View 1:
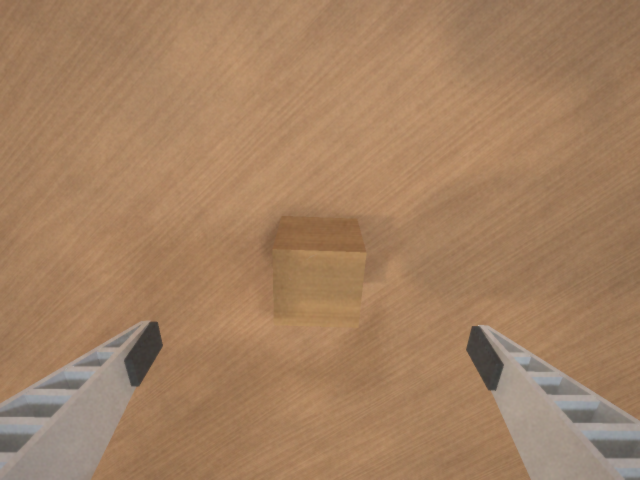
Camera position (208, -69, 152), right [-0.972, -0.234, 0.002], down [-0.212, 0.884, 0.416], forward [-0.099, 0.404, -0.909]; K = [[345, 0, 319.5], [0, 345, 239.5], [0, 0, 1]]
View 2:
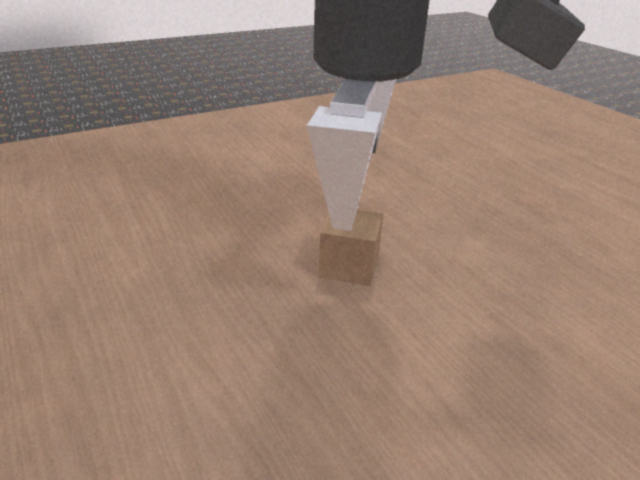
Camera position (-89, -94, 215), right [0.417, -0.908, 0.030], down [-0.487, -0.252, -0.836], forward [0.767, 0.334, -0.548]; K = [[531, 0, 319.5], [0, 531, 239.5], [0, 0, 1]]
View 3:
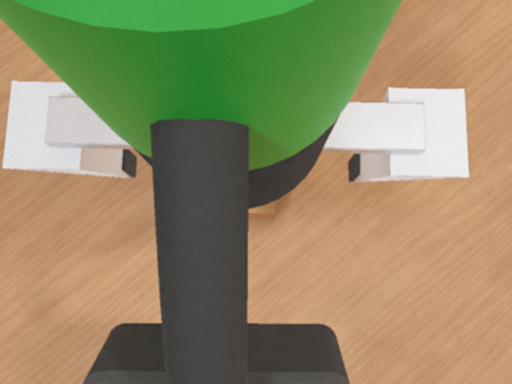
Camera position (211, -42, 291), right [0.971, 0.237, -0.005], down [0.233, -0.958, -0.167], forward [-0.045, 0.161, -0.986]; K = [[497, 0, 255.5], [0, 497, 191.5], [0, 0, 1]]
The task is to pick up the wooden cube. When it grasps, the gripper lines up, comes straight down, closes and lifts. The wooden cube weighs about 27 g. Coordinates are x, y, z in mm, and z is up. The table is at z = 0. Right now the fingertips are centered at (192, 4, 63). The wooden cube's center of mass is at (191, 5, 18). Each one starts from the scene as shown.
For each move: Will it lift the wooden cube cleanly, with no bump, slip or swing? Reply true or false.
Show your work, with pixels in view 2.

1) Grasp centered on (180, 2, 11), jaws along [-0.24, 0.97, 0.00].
Open fingertips: (274, 253) and (423, 273)
Their height above the table: 11 mm
Way in: clear.
The fingers overlap it by 24 mm from their tips.
Width at the pads: 35 mm
Once gripped, the pads press on it head-on.
Weight: about 27 g
Center of mass: (351, 245), 13 mm horizontally from the middle of where it's gripped
The pads can hold that.
Answer: true

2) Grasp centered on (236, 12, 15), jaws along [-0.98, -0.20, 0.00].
Open fingertips: (351, 252) and (373, 186)
Their height above the table: 15 mm
Way in: a finger hits the wooden cube at (359, 230).
Answer: false

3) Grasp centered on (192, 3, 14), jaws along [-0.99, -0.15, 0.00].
Open fingertips: (334, 294) and (368, 215)
Their height above the table: 14 mm
Way in: clear.
The fingers overlap it by 22 mm from their tips.
Width at the pads: 35 mm
Once gripped, the pads press on it head-on.
Weight: about 27 g
Center of mass: (351, 245), 2 mm horizontally from the middle of where it's gripped
The pads can hold that.
Answer: true
